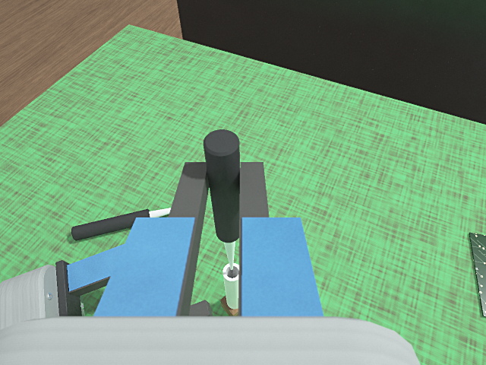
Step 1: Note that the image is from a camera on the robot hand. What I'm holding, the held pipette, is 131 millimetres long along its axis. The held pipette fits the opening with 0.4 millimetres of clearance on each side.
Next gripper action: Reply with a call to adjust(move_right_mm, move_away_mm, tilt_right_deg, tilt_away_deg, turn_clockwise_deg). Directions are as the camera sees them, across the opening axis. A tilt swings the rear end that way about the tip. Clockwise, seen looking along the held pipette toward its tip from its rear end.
adjust(0.2, 0.1, 0, 0, 0)

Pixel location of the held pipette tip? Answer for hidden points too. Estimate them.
[231, 268]

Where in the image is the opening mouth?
[232, 271]

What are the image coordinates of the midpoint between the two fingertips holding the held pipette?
[224, 173]

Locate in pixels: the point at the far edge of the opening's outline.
[231, 265]

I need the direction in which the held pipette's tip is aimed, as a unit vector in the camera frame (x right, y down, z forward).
[0.01, 0.59, 0.80]

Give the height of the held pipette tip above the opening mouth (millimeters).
5.9

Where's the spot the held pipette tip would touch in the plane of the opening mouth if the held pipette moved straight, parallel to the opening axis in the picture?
[232, 272]
